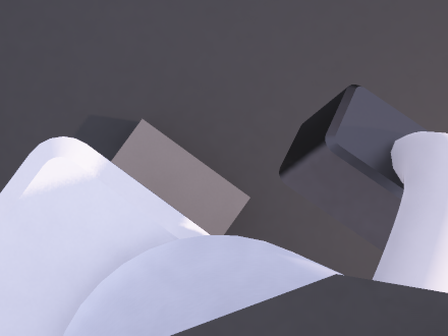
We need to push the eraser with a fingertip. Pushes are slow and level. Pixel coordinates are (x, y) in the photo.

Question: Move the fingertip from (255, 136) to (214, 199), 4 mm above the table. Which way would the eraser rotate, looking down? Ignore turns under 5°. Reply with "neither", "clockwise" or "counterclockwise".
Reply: clockwise
